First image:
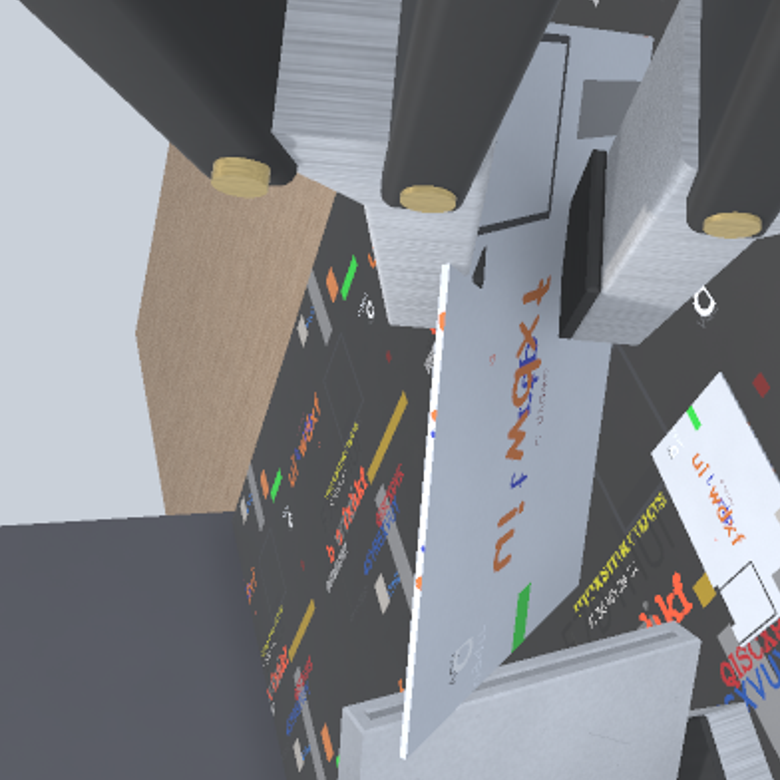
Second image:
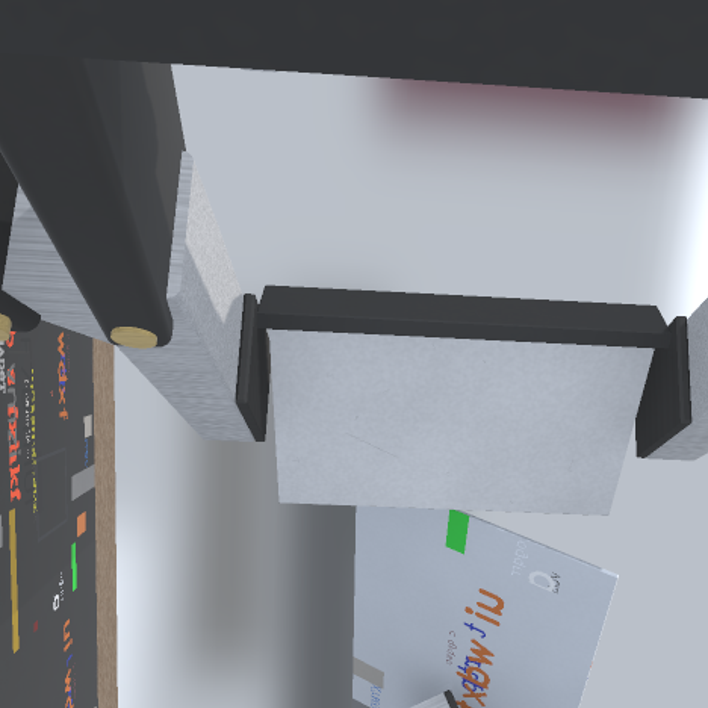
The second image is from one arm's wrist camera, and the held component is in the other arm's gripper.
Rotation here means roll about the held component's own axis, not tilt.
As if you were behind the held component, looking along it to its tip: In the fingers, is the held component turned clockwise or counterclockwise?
clockwise
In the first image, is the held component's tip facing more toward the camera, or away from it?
away
